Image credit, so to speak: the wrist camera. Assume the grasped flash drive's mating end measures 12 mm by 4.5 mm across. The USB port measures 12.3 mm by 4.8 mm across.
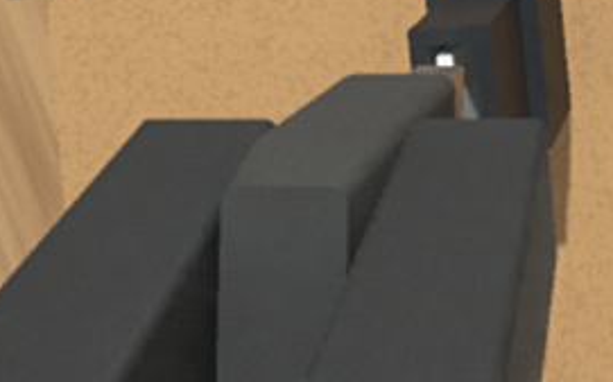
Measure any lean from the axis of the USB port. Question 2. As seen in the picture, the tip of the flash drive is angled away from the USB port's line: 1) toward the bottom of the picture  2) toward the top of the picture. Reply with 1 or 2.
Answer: 1
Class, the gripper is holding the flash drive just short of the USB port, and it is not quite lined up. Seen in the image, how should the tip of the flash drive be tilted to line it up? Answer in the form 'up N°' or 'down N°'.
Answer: up 3.5°
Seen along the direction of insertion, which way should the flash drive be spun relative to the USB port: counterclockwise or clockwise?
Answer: It should be spun counterclockwise.
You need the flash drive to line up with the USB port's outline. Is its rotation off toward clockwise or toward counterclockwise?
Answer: It's off toward clockwise.
